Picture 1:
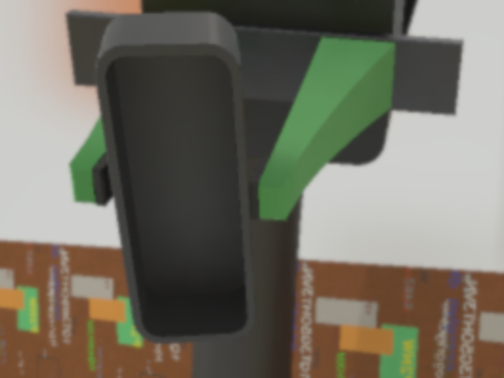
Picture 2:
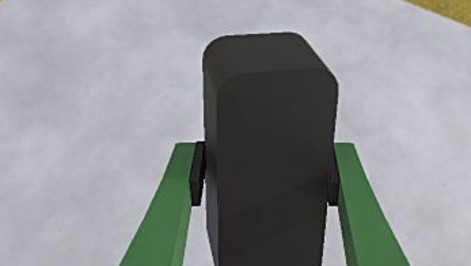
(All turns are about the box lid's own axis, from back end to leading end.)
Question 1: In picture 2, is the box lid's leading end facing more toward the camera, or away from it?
Away
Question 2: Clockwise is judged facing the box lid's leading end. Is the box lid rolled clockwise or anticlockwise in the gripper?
Anticlockwise
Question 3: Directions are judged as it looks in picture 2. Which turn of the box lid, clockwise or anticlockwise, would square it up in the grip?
Anticlockwise
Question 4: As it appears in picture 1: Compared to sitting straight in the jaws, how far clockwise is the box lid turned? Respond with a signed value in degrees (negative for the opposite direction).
-1.6
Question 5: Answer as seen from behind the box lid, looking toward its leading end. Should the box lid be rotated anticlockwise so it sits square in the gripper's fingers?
Yes
